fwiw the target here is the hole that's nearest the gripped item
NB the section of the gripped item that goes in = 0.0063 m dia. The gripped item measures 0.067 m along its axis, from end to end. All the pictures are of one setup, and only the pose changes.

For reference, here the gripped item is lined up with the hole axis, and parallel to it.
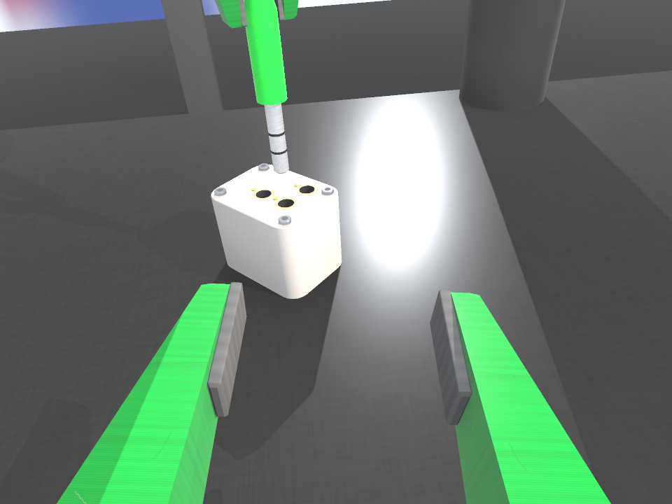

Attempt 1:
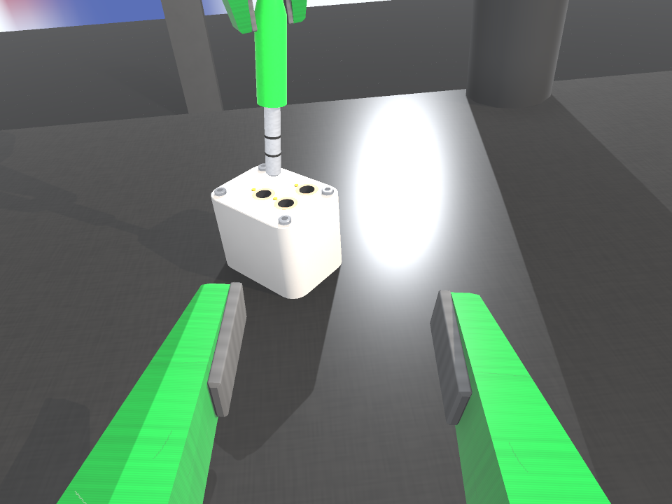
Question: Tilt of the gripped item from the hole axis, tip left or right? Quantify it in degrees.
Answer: left, 6°
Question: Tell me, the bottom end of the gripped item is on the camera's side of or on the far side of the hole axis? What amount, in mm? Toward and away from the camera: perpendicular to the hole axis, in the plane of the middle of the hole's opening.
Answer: far side, 2.2 mm
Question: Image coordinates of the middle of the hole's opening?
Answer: (285, 203)
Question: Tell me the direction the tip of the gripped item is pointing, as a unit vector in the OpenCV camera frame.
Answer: [-0.05, 0.81, 0.58]
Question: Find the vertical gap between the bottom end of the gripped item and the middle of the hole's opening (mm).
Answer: 13.6 mm

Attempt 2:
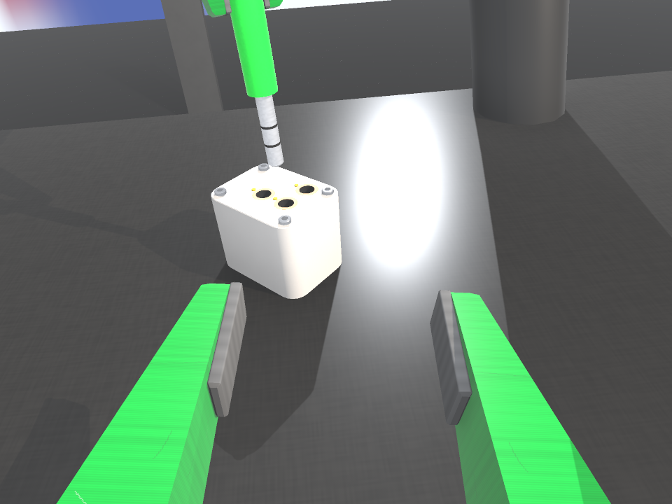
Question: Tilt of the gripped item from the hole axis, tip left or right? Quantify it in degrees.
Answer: right, 2°
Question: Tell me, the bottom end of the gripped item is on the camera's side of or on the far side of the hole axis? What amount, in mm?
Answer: camera's side, 0.7 mm
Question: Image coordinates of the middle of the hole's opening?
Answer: (285, 203)
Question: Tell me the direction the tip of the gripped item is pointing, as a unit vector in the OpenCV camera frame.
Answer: [0.10, 0.77, 0.62]
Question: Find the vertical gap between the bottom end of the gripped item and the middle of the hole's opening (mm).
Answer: 19.3 mm
